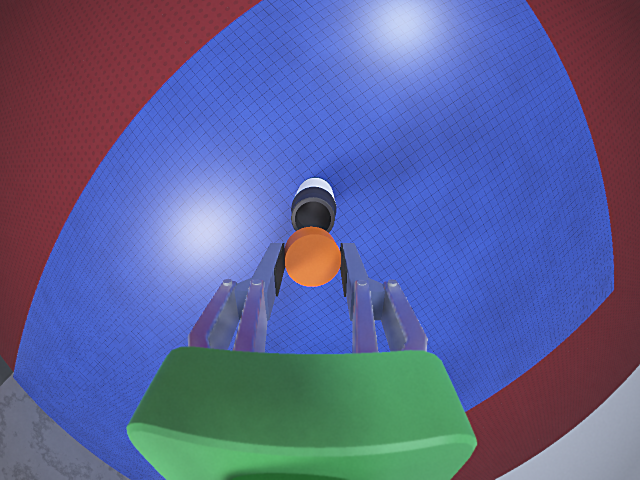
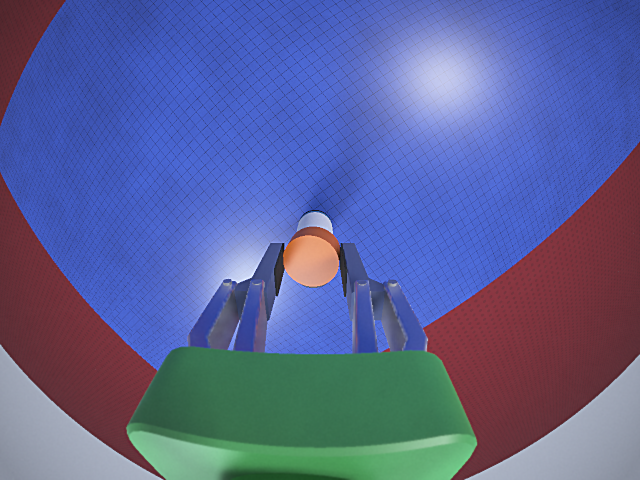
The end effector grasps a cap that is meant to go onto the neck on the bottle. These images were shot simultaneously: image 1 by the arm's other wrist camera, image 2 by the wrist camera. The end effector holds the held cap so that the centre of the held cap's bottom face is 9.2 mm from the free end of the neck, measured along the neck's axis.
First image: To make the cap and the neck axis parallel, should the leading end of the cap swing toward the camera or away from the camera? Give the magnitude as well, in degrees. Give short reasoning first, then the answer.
Leading end at (310, 251)
10 mm back along its center line: (312, 257)
If it were straight, that would be at (310, 257)
The difference has a component of 0.2 px toward the camera
At about 1.38 px/mm, that's 0.2 / 1.38 = 0.1 mm
Its back end leans asin(0.1 / 10) = 1° that way, so its leading end points away from the camera
Final answer: toward, 1°
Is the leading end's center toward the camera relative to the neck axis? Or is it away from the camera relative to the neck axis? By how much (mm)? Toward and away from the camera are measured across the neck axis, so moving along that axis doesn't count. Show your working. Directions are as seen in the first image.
The first image: leading end at (310, 251), neck at (312, 219)
The second image: leading end at (314, 251), neck at (312, 271)
Let g be the gap along the axis, d the offset away from the first image's camera, and s the offset to the right in the first image
s ≈ 0.4 mm
In the first image it looks 22.9 mm out along the axis: 0.26 g + 0.97 d = 22.9
In the second image it looks -14.2 mm out along the axis: 0.48 g - 0.88 d - 0.04 s = -14.2
Solving: g = 9.2 mm, d = 21.1 mm
Final answer: away, 21.1 mm
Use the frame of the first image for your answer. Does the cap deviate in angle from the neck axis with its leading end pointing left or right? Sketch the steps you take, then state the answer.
Leading end at (310, 251)
10 mm back along its center line: (312, 257)
If it were straight, that would be at (310, 257)
The difference has a component of 2.1 px right
At about 1.5 px/mm, that's 2.1 / 1.5 = 1.4 mm
Its back end leans asin(1.4 / 10) = 8° that way, so its leading end points left
Final answer: left
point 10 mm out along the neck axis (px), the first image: (312, 222)
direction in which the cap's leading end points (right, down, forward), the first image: [-0.14, -0.32, 0.94]
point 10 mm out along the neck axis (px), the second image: (312, 277)
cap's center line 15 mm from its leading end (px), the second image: (311, 260)
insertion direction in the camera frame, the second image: [0.00, -0.38, 0.92]
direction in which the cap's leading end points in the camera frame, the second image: [0.14, -0.38, 0.92]
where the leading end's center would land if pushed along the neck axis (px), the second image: (314, 245)
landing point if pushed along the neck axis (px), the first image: (310, 247)
